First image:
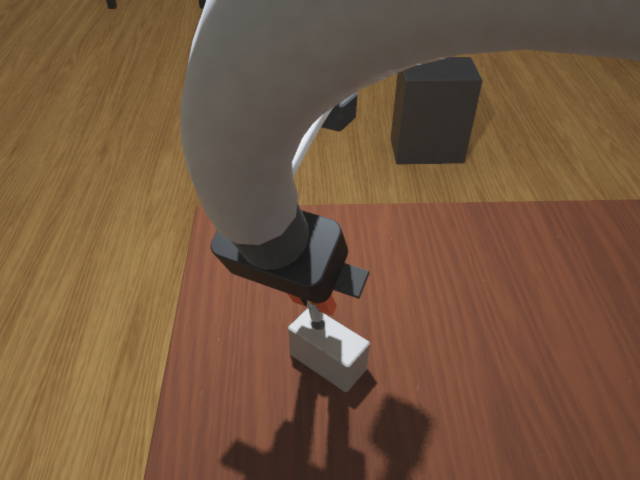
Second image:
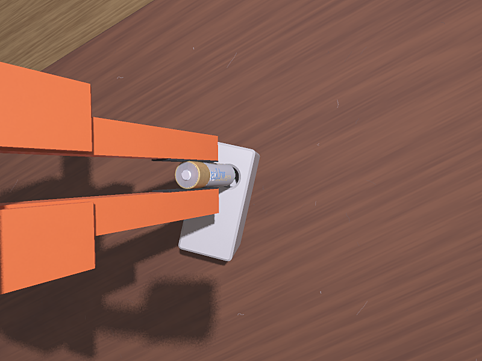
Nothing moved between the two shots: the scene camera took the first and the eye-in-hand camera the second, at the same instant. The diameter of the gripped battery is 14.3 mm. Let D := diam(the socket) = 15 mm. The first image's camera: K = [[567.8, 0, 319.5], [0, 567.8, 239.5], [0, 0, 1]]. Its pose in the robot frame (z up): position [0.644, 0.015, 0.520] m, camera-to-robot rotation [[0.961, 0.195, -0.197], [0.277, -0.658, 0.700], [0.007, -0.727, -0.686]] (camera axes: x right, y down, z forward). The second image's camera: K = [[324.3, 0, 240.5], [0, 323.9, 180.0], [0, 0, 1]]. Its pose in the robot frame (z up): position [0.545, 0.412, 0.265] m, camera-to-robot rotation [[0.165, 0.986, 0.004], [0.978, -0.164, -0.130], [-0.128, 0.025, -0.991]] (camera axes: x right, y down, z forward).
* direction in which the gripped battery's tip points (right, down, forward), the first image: [0.09, 0.58, 0.81]
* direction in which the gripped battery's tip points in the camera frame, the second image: [0.34, -0.02, 0.94]
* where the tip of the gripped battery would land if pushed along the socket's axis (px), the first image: [316, 322]
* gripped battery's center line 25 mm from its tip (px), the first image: [314, 304]
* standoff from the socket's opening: 11 mm
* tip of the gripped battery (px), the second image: [225, 174]
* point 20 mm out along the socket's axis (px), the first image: [318, 310]
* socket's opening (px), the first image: [318, 323]
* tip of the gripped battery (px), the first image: [316, 316]
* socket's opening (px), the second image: [227, 176]
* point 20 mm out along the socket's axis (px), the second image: [222, 177]

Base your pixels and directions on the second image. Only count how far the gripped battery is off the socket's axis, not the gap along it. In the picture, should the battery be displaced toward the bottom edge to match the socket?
Yes
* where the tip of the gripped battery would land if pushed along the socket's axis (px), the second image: [227, 174]
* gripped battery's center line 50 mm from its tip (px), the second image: [186, 174]

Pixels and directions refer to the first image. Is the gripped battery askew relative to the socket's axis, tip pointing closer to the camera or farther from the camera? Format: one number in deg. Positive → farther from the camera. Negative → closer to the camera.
11

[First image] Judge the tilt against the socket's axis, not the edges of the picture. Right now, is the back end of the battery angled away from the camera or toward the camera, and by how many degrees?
Toward the camera, 11 degrees
